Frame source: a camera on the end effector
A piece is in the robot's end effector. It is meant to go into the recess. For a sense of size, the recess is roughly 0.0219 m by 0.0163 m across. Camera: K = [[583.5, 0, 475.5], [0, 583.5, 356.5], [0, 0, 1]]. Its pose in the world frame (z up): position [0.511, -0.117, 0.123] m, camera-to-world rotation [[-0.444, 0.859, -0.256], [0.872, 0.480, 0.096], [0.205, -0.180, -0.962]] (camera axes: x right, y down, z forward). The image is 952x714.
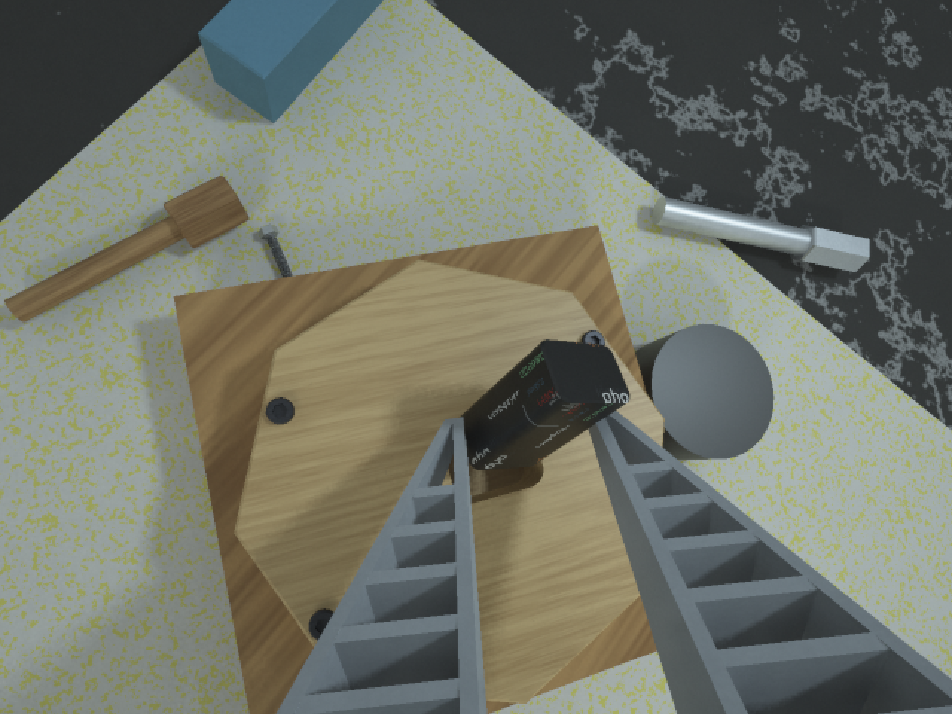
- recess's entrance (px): (494, 459)
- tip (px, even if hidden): (497, 441)
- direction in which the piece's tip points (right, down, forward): [-0.51, 0.51, 0.69]

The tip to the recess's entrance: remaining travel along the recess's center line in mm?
Can't tell exactly when looking along the axis: about 0 to 8 mm. A look from the side would settle it.
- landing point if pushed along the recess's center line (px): (491, 442)
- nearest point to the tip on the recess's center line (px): (501, 459)

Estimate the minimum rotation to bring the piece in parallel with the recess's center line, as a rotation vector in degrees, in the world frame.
[8, 29, 0]

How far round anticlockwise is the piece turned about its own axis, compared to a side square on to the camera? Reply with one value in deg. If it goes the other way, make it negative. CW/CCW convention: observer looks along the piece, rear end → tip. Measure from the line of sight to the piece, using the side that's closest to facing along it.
-28

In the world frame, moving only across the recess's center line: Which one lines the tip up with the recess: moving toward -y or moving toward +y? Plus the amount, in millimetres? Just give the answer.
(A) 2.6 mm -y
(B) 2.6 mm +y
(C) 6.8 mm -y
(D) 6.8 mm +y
B

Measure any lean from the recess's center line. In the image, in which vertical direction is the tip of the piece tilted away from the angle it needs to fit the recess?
Down

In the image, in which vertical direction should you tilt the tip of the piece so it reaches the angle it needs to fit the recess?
Up

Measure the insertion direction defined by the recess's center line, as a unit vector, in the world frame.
[0.00, 0.00, -1.00]

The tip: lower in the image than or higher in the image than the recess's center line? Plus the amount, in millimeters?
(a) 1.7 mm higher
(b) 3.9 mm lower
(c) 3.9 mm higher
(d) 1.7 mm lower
c

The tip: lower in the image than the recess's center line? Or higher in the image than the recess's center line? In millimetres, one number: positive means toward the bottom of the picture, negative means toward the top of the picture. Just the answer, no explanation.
-3.9

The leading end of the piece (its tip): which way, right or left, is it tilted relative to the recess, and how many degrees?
Left, 20°

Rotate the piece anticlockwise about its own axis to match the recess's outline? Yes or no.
yes

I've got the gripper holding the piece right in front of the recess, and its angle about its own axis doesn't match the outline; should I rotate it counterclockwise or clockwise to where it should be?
Rotate it 7° counterclockwise.

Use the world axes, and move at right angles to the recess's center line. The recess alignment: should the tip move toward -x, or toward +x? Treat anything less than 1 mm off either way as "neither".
+x

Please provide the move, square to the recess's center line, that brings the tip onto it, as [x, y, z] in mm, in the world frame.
[3.1, 2.6, 0.0]
